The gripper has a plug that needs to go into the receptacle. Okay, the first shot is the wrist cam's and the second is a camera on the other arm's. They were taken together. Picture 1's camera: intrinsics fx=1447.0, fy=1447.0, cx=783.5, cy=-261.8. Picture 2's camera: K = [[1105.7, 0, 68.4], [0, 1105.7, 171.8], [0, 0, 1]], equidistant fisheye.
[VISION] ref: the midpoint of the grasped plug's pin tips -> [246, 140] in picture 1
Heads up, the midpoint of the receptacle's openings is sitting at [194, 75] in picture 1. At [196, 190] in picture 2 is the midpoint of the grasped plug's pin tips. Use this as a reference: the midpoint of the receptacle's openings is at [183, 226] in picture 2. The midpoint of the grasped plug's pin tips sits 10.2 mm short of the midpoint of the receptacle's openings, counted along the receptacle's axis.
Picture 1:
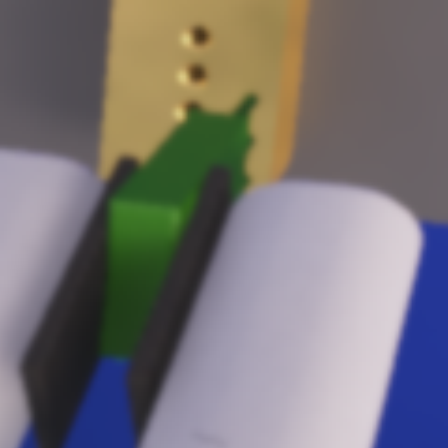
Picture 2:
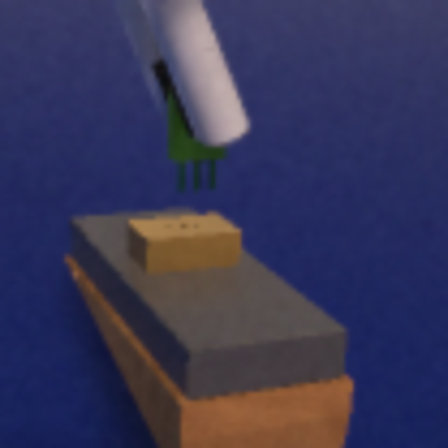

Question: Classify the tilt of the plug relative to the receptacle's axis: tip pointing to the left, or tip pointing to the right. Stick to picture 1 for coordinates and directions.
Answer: Right
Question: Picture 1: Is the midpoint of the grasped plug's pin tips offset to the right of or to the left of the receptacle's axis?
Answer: Right
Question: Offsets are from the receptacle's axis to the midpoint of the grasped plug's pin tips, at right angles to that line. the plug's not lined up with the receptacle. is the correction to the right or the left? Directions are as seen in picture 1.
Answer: to the left
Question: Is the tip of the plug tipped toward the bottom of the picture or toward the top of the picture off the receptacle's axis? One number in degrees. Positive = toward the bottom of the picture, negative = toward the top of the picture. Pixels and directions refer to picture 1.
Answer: 1
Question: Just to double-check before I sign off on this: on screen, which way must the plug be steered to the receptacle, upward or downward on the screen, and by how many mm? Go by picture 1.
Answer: Upward, 1.3 mm
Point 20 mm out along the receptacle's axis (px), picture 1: [103, 188]
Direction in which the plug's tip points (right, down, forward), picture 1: [-0.02, -0.18, 0.98]
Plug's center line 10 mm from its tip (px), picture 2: [196, 144]
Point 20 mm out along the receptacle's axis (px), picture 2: [185, 138]
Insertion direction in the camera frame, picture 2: [0.01, 0.97, 0.25]
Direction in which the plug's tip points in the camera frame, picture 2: [0.01, 0.98, 0.21]
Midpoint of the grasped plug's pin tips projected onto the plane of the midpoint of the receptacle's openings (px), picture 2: [195, 236]
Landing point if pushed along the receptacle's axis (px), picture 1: [281, 86]
